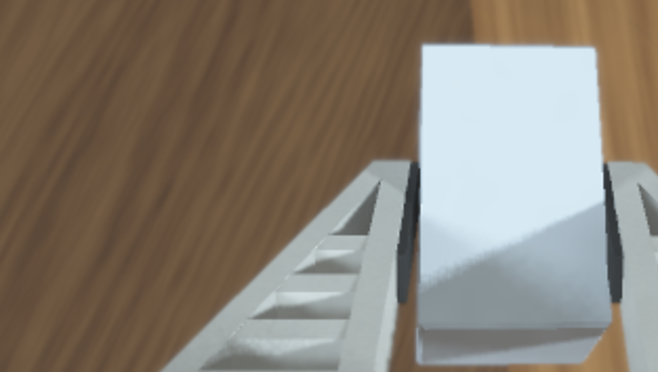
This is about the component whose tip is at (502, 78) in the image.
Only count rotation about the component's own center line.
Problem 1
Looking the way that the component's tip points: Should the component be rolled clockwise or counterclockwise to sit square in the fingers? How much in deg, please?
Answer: 4.3° counterclockwise
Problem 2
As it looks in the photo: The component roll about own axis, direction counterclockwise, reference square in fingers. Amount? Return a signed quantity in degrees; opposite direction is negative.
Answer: -4.3
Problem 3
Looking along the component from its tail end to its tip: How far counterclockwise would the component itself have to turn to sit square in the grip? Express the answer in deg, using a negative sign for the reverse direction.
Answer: 4.3
